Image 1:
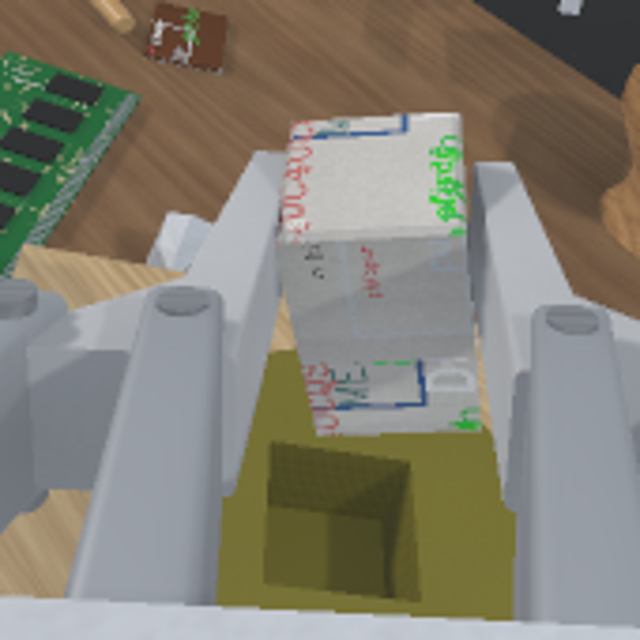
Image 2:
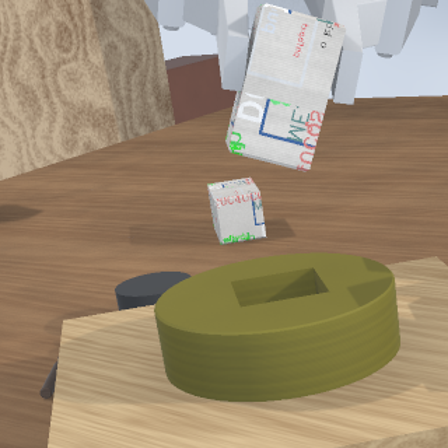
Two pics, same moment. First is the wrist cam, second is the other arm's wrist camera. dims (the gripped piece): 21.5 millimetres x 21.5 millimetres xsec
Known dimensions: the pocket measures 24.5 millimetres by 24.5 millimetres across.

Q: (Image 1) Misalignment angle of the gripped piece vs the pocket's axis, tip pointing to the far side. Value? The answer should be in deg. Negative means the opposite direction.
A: 11
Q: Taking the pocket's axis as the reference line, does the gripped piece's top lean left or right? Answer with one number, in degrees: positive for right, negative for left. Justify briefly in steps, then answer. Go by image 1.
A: Tip at x=400, y=369
30 mm back along its center line: x=378, y=213
If it were straight, that would be at x=471, y=211
The difference has a component of 83.0 px left
At about 8.13 px/mm, that's 83.0 / 8.13 = 10.2 mm
Its top leans asin(10.2 / 30) = 20° that way, so its tip points right
So: -20
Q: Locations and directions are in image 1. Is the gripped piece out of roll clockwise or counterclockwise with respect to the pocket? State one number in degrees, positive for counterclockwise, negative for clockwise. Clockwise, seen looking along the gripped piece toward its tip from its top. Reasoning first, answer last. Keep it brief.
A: Across its tip, its midline runs from x=330, y=372 to x=471, y=366
Matched to the pocket, that would run from x=330, y=376 to x=471, y=362
So it's rolled about 4° clockwise
So: -4
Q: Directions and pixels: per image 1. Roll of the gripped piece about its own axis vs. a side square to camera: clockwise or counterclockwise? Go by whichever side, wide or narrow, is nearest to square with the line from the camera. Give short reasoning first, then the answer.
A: Across its tip, its midline runs from x=330, y=372 to x=471, y=366
Square to the camera, that would run from x=330, y=380 to x=470, y=359
So it's rolled about 8° clockwise
So: clockwise
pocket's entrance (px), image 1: x=342, y=518
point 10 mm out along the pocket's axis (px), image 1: x=359, y=480
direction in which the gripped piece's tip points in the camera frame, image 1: [0.11, 0.81, 0.58]
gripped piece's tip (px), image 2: x=265, y=157
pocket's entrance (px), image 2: x=278, y=286
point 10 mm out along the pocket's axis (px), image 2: x=273, y=252
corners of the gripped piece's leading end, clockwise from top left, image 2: x=227, y=144, x=297, y=162, x=305, y=171, x=230, y=152
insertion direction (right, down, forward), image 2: [0.12, 0.91, 0.38]
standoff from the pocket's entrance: 35.9 mm
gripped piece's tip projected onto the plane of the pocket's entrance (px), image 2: x=282, y=285
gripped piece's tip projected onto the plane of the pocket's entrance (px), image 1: x=334, y=518
